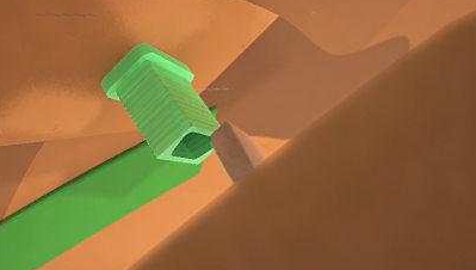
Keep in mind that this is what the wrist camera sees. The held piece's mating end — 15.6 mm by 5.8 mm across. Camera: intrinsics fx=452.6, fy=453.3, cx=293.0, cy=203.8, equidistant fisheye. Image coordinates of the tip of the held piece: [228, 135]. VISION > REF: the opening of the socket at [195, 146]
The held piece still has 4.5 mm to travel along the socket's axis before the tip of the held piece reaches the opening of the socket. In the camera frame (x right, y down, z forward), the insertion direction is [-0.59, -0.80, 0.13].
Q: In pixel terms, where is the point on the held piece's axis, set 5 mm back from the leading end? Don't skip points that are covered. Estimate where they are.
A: [239, 154]
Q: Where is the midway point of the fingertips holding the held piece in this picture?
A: [305, 260]
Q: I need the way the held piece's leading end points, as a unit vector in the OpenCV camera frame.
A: [-0.51, -0.85, 0.16]
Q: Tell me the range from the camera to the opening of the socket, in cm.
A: 10.3 cm
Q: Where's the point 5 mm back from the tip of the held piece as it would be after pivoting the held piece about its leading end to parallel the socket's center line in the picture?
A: [241, 153]
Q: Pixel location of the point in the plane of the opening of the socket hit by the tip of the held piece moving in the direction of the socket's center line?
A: [216, 118]
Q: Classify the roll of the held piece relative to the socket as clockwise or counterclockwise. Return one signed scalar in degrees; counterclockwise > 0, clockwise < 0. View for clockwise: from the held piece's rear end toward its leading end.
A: -4
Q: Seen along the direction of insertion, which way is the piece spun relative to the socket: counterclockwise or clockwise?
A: It's spun clockwise.
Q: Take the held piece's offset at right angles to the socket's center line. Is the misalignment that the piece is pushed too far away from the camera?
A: No
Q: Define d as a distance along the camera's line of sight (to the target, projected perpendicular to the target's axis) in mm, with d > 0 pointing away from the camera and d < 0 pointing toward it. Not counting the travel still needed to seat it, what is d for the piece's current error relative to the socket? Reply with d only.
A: -6.6
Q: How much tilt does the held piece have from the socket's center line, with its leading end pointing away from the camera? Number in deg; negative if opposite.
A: +1
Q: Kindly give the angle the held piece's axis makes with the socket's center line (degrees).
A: 5°
